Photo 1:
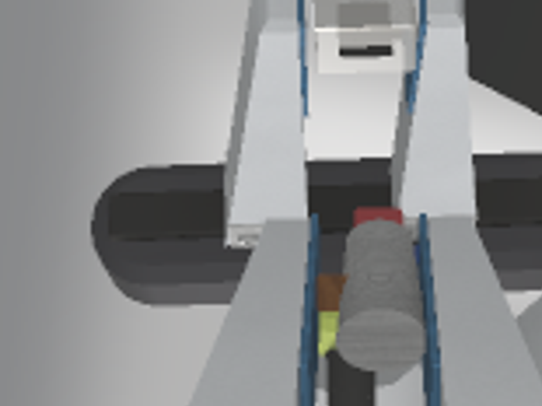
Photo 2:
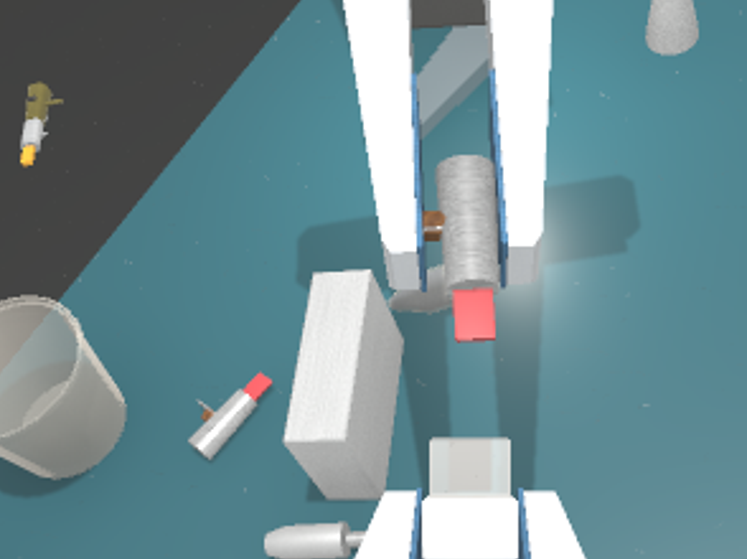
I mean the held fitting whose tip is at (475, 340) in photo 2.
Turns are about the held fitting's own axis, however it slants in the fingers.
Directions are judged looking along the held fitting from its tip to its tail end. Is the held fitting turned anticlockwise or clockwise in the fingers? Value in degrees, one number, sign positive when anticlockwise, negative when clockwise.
0.0
